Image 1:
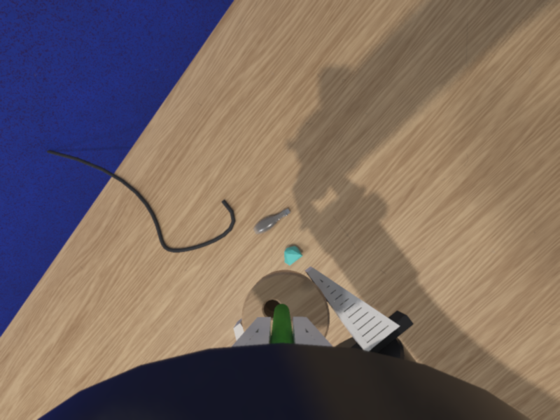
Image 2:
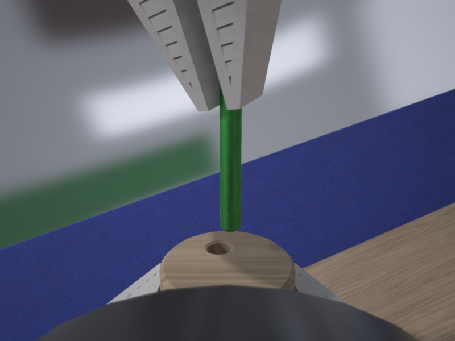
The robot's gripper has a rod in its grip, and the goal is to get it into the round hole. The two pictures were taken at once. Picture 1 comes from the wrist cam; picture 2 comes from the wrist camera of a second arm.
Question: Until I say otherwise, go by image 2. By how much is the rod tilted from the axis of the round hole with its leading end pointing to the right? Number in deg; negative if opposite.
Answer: 0
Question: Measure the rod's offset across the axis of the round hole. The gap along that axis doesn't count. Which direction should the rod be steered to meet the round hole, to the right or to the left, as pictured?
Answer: It should be steered to the left.
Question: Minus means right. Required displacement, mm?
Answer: 4 mm
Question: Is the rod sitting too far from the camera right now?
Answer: No
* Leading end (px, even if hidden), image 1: (281, 311)
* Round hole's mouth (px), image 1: (272, 309)
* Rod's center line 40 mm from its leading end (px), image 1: (282, 336)
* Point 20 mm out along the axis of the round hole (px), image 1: (270, 318)
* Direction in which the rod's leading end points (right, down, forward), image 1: [0.01, 0.16, 0.99]
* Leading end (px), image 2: (230, 229)
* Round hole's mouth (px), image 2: (219, 247)
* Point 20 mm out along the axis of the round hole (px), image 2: (218, 191)
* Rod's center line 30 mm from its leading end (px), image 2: (230, 138)
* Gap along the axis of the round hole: 8 mm
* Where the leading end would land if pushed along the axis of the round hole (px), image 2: (230, 250)
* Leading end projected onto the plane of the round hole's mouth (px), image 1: (281, 308)
